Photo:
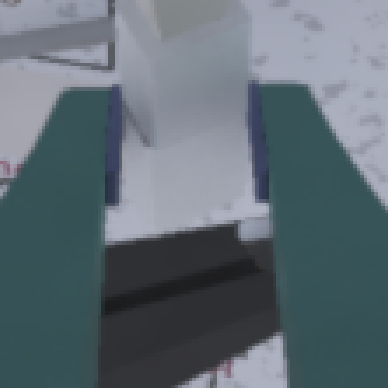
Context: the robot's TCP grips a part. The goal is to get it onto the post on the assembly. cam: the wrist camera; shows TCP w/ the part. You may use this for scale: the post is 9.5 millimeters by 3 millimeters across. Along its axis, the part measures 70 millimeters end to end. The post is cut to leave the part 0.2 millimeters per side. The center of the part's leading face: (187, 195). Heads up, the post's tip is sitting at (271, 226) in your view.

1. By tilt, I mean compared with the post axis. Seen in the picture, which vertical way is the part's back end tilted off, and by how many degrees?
Up, 5°
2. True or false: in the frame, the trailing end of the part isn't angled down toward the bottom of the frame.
True
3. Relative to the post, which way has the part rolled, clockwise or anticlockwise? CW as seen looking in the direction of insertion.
anticlockwise
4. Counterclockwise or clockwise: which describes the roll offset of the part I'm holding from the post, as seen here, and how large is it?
Counterclockwise, 26°.
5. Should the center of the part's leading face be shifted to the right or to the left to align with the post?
right
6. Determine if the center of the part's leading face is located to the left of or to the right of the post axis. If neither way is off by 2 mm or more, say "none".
left
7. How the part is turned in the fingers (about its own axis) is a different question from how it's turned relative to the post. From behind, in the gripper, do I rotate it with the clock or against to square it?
with
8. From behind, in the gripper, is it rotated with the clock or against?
against
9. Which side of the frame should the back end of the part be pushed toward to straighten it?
Left
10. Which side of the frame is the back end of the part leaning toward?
Right
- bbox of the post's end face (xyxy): [238, 211, 304, 241]
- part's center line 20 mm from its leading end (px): (185, 112)
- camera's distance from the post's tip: 20.3 cm
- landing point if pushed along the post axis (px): (214, 233)
